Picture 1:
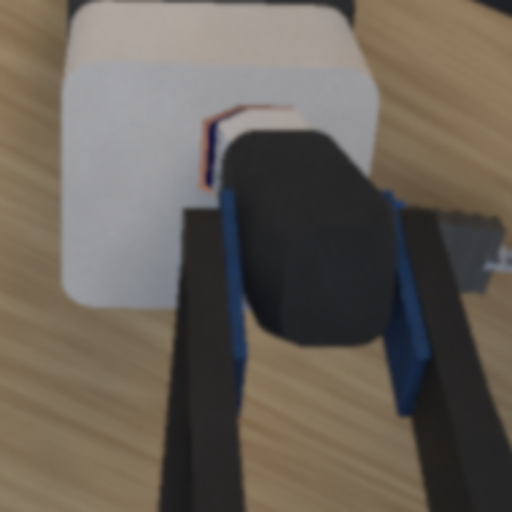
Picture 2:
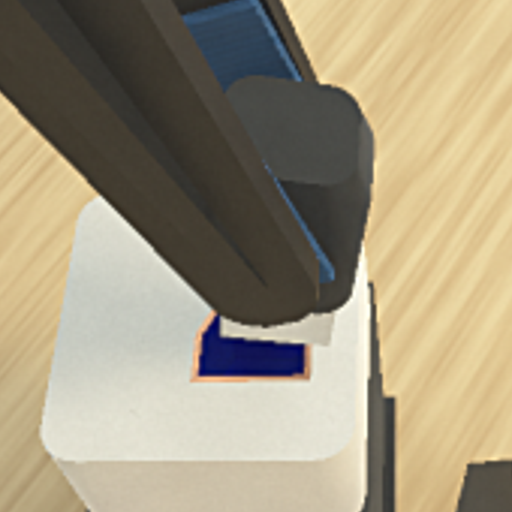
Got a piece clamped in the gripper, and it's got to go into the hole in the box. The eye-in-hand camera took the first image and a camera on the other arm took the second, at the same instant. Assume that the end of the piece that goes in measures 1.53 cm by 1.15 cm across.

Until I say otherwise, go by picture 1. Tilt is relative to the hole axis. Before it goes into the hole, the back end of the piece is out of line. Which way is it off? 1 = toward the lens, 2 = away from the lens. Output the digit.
1
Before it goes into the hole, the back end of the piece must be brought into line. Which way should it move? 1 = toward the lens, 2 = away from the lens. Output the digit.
2
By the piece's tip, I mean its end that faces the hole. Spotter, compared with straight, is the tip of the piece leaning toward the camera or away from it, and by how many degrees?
Away from the camera, 8°
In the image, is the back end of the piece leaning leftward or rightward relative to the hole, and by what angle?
Rightward, 9°
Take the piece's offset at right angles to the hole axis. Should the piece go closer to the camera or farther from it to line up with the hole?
Farther
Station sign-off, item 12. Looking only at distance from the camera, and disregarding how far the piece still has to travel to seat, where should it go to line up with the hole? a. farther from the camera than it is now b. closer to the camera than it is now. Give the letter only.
a
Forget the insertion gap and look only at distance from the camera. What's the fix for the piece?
Move it away from the camera.
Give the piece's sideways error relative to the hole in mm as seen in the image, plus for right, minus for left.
+1.1 mm
